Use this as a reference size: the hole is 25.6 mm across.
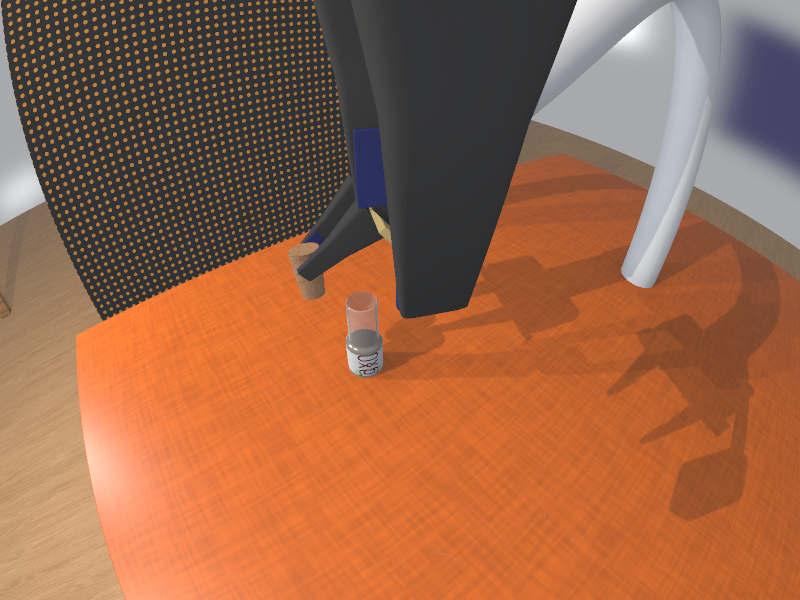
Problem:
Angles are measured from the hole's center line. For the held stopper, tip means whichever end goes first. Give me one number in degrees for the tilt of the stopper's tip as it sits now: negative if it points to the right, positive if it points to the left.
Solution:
-5°

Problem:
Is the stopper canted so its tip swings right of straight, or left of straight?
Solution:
Right

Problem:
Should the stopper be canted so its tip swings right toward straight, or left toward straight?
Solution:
Left

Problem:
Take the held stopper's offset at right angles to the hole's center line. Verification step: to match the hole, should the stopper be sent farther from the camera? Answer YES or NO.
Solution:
NO

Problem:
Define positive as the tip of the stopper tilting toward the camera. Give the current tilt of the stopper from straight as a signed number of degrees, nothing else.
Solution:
9

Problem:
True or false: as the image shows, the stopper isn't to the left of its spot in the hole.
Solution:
False

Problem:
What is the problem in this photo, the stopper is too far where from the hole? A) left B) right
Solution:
A

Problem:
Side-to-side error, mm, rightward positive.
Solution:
-41.1 mm
